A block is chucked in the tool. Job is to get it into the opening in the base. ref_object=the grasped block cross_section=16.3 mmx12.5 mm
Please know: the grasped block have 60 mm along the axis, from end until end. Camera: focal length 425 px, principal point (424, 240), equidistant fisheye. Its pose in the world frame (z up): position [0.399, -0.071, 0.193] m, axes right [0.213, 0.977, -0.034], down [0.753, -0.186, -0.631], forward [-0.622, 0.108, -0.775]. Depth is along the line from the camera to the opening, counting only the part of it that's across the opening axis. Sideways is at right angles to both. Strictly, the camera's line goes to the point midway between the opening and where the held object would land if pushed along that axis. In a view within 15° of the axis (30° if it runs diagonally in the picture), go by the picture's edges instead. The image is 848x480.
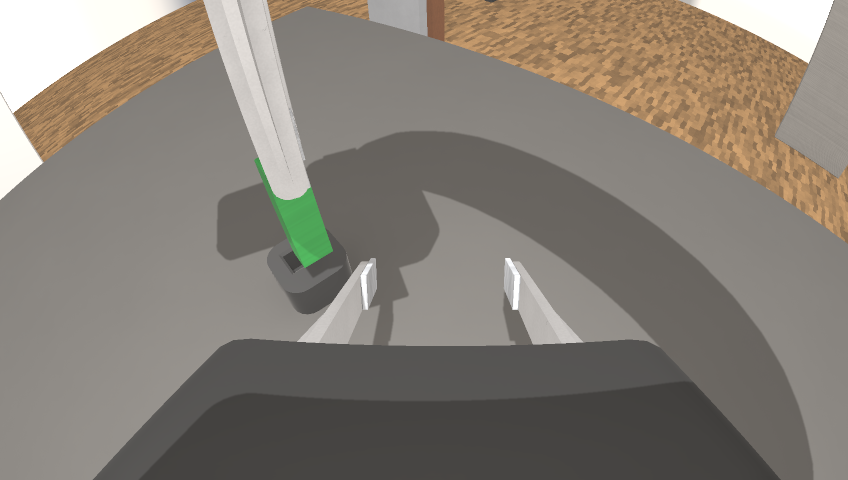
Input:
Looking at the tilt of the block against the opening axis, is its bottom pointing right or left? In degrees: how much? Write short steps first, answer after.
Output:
Bottom at (313, 252)
30 mm back along its center line: (296, 209)
If it were straight, that would be at (298, 211)
The difference has a component of 1.0 px left
At about 2.24 px/mm, that's 1.0 / 2.24 = 0.4 mm
Its back end leans asin(0.4 / 30) = 1° that way, so its bottom points right
Final answer: 1 degree right
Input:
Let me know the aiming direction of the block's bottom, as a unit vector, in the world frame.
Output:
[0.04, 0.03, -1.00]
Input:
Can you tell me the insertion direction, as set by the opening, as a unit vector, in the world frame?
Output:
[0.00, 0.00, -1.00]
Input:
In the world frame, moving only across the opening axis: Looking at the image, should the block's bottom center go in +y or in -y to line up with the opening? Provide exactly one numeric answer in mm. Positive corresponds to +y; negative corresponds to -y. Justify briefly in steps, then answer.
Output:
Move right ≈ -6.2 mm, along [-0.26, 0.97, 0.00]
Move away from the camera ≈ 12.1 mm, along [-0.97, -0.26, 0.00]
y: -6.2 × 0.97 + 12.1 × -0.26 = -9.2 mm
Final answer: -9.2
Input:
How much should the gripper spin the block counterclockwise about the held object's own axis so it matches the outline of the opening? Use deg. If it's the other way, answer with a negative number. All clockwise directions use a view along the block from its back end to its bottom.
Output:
2
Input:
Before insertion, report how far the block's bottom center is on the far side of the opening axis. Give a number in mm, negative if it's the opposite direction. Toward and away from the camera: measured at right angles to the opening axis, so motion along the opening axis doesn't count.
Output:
-12.1
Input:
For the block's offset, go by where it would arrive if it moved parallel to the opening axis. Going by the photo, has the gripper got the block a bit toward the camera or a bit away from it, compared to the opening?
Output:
A bit toward the camera, 12.1 mm.
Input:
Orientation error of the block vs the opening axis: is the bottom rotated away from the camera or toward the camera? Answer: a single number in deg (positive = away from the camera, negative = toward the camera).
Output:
-3
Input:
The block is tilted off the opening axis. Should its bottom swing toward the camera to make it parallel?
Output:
no
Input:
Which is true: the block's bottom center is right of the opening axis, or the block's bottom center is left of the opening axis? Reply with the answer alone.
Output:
right
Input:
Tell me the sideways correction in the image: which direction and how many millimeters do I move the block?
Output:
Left, 6.2 mm
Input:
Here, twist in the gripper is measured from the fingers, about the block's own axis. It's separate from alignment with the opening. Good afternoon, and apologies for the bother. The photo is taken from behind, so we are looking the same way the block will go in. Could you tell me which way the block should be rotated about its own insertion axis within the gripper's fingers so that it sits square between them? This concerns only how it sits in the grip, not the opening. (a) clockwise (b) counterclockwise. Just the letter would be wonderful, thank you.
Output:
a
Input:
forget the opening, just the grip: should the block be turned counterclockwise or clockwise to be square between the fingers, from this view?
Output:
clockwise
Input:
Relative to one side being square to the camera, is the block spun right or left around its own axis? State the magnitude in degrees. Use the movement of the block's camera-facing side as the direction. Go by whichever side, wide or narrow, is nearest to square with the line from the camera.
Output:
11 degrees right
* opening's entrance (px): (301, 254)
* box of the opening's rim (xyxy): [281, 238, 321, 271]
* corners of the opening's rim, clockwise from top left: (281, 255), (309, 238), (321, 253), (293, 271)
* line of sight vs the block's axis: 43 degrees
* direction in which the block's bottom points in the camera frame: [0.07, 0.66, 0.75]
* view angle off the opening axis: 41 degrees
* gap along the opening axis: 11.6 mm
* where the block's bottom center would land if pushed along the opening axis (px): (318, 266)
